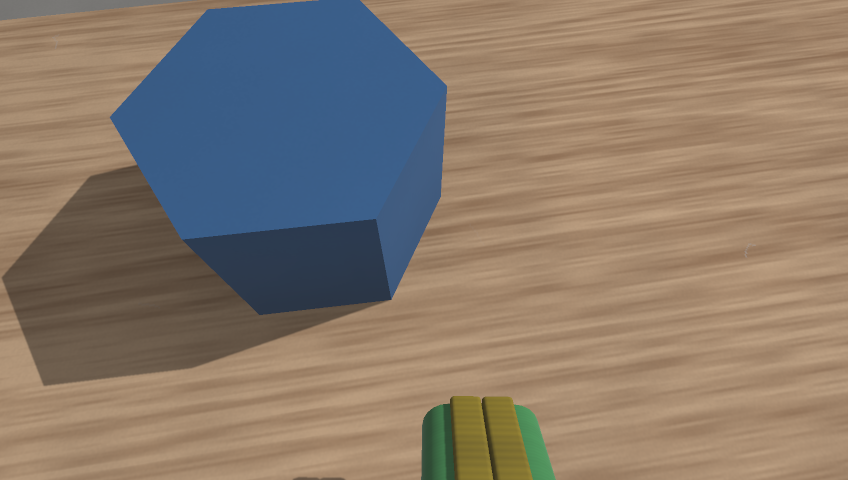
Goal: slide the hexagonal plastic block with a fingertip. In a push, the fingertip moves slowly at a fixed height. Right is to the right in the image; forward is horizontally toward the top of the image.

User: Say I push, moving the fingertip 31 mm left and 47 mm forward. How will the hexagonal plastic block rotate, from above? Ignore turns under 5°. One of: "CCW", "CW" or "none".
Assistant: none

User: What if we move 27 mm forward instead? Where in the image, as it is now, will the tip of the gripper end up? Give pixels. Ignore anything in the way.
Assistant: (471, 311)

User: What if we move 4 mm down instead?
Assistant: (475, 451)
